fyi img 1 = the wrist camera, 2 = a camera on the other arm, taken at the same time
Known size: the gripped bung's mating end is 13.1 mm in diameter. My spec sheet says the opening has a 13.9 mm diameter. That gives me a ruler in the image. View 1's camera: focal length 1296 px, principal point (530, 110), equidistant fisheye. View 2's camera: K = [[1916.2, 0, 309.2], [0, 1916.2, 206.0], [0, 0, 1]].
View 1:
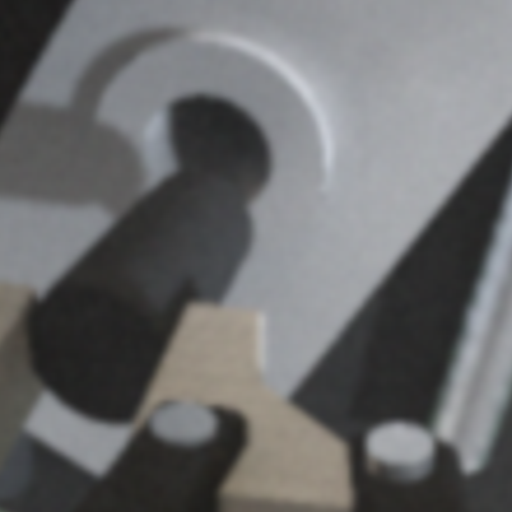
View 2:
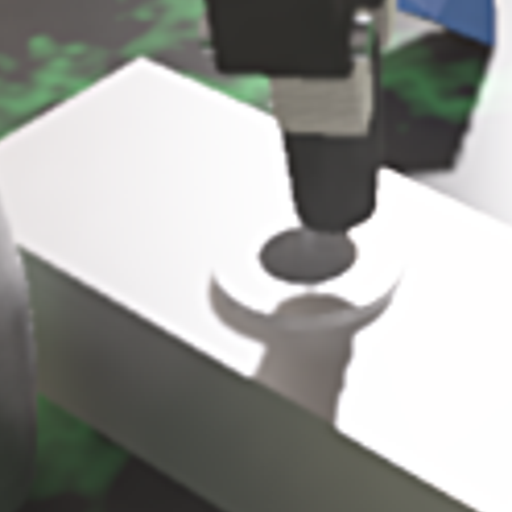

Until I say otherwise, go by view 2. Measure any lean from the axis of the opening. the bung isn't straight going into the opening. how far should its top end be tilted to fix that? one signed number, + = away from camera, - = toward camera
+5°

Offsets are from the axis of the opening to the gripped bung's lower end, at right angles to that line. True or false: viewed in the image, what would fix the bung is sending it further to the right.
False

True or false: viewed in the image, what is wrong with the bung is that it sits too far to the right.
True

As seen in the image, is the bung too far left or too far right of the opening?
Too far right
